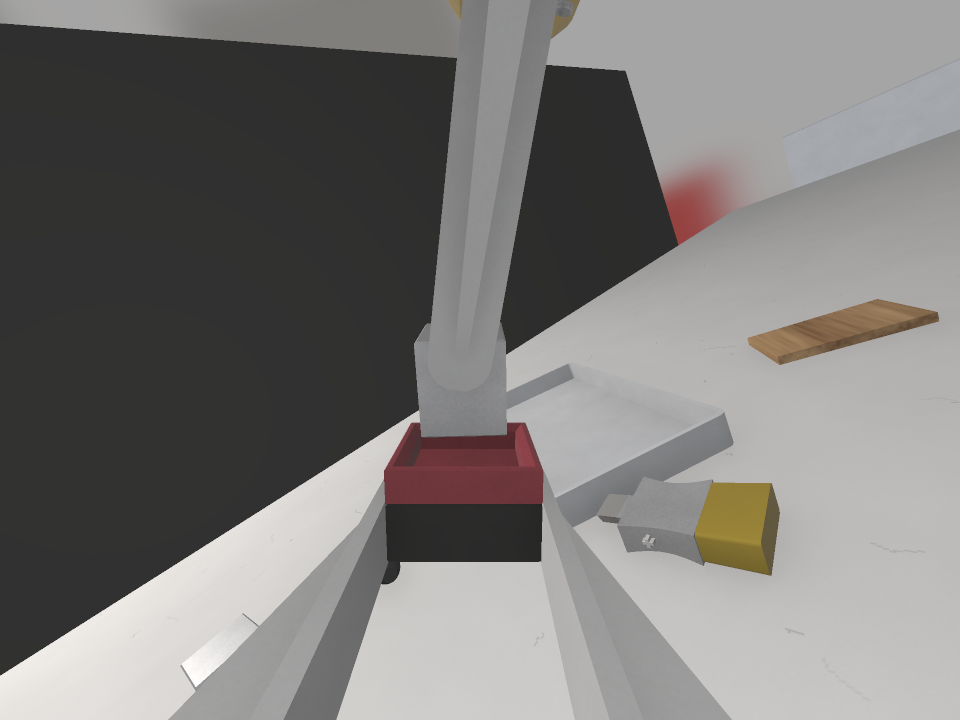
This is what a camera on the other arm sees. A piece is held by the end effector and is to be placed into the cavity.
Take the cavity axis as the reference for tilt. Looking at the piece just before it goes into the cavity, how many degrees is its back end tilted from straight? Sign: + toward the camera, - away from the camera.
+8.5°

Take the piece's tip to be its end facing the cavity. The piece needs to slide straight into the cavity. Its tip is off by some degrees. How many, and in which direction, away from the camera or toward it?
8.5 degrees, away from the camera.

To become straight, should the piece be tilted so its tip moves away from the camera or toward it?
It should be tilted so its tip moves toward the camera.

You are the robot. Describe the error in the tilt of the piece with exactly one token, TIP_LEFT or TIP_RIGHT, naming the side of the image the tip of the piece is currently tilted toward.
TIP_RIGHT

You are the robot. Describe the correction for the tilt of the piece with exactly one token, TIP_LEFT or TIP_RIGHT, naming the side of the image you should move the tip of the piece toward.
TIP_LEFT

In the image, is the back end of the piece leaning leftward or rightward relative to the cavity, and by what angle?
Leftward, 1.9°

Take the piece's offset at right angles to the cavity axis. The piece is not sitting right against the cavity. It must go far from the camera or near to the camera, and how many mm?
Near to the camera, by 7.6 mm.
